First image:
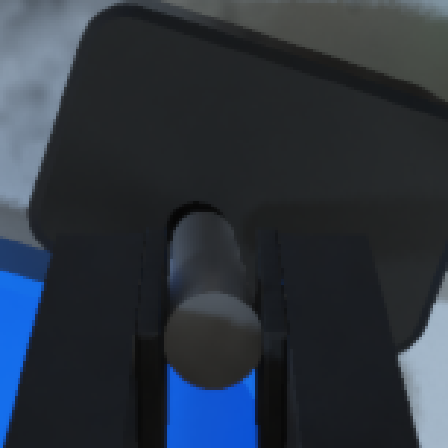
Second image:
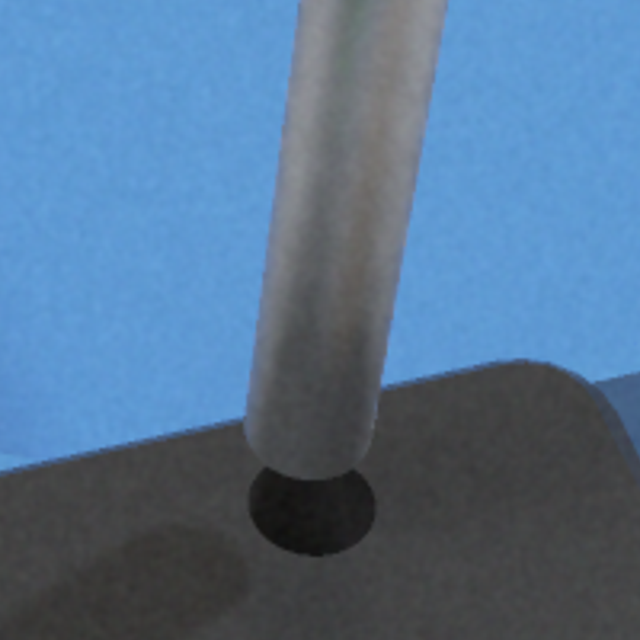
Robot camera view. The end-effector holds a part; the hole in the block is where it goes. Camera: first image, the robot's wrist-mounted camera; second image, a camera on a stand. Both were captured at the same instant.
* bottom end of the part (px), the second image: (307, 426)
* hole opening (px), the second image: (311, 504)

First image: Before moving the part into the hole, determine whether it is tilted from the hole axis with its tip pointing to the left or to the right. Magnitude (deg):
left, 1°

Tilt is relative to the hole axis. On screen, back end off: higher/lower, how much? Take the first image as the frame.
Higher, 4°
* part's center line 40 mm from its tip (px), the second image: (368, 30)
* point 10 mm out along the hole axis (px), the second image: (320, 410)
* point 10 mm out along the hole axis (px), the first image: (195, 245)
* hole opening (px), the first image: (196, 231)
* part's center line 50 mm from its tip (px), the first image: (209, 297)
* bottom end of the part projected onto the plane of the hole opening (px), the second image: (300, 512)
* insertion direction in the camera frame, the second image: [0.04, 0.71, 0.71]
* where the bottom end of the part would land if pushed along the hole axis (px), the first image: (204, 231)
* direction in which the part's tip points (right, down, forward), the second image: [0.01, 0.66, 0.75]
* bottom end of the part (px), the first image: (203, 243)
